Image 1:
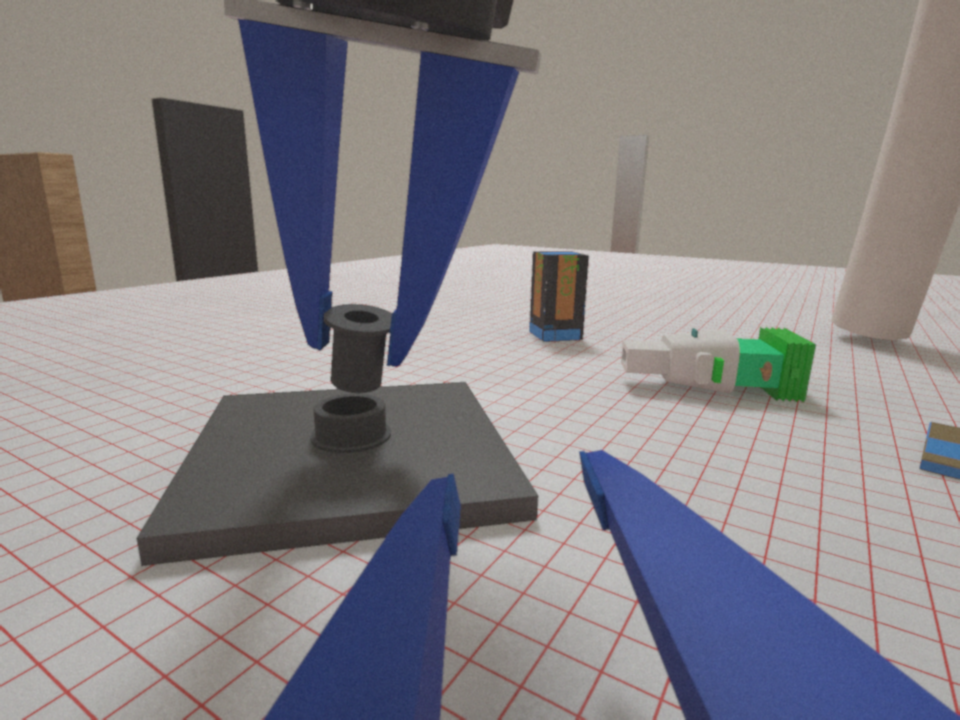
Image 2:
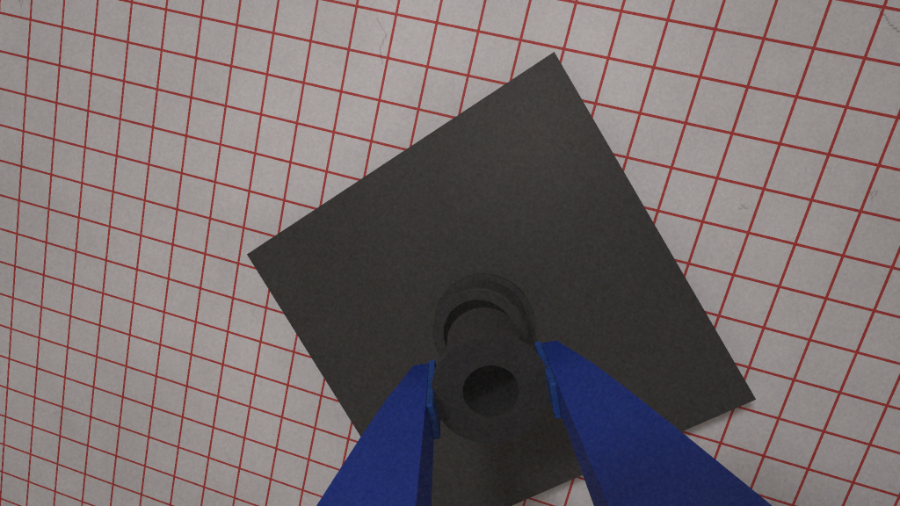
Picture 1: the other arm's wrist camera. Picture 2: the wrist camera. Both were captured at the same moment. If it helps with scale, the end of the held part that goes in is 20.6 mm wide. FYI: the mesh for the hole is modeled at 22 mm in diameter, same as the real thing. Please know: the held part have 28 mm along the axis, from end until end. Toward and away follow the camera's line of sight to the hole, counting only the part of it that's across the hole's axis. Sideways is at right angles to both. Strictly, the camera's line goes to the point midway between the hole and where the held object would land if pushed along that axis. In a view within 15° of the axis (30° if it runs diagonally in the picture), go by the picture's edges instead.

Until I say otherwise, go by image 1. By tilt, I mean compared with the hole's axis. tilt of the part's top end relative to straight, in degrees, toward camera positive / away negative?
+10.2°

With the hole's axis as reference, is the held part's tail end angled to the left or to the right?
right
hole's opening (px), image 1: (349, 405)
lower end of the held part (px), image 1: (356, 380)
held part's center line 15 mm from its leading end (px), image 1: (359, 347)
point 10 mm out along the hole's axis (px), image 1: (348, 382)
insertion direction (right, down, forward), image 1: [-0.02, 0.96, 0.28]
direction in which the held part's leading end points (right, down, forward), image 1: [-0.16, 0.89, 0.42]
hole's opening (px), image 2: (478, 334)
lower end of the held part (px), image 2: (483, 341)
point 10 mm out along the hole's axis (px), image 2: (474, 345)
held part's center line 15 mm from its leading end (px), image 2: (486, 365)
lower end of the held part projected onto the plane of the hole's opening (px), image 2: (487, 330)
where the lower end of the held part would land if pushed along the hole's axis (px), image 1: (357, 404)
